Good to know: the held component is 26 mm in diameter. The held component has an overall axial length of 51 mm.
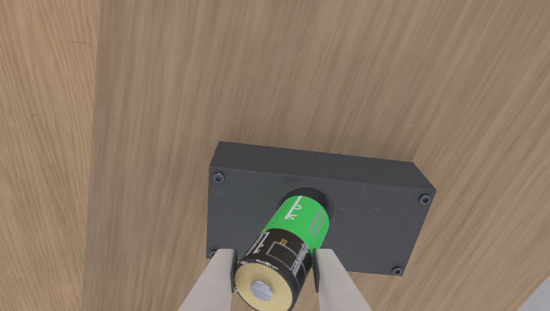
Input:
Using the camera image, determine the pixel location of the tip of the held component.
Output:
[303, 218]
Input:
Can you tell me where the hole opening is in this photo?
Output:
[305, 210]
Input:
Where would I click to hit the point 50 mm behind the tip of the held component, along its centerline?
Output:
[262, 289]
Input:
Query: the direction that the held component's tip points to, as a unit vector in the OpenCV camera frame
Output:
[0.39, -0.36, 0.85]
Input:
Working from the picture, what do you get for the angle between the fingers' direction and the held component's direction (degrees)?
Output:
23 deg
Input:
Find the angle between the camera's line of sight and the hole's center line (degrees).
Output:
36 deg
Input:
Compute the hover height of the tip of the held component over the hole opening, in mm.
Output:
13.6 mm
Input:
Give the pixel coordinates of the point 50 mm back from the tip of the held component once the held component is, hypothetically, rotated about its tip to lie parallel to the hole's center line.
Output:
[315, 302]
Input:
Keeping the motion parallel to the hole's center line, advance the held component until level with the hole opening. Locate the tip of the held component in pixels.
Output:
[301, 203]
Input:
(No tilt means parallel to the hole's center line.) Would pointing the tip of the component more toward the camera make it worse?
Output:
No
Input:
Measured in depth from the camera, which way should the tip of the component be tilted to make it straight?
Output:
Toward the camera
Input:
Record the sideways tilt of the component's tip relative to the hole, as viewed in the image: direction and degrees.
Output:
Right, 22°
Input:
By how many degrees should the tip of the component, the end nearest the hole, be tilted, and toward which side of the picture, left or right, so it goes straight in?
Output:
22° to the left
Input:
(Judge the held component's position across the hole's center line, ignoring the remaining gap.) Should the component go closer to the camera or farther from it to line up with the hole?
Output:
Farther
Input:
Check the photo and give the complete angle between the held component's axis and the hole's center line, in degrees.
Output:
23 deg
